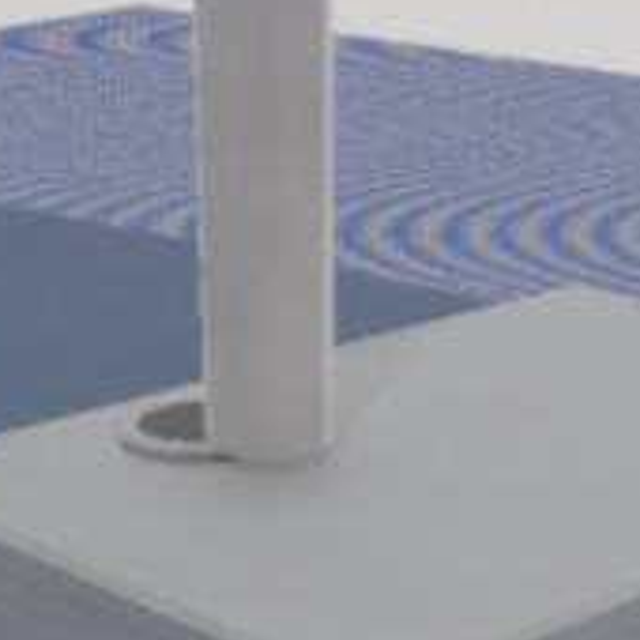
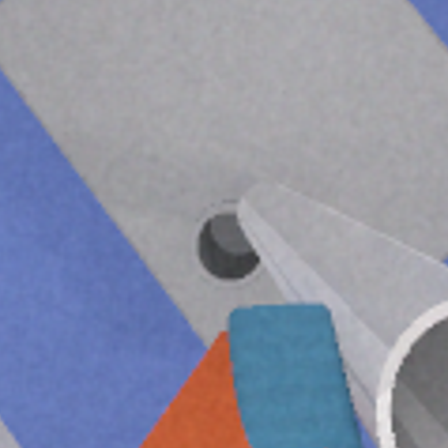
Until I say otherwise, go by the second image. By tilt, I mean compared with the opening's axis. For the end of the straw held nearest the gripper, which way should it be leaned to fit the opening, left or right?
left
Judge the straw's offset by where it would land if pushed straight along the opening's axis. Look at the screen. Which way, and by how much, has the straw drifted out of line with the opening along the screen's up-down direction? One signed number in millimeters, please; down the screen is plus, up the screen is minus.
-6 mm
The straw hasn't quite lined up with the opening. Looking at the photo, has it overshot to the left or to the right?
It has overshot to the right.
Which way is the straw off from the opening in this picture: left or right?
right
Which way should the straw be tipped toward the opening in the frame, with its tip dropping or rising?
rising
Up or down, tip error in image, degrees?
Down 3°
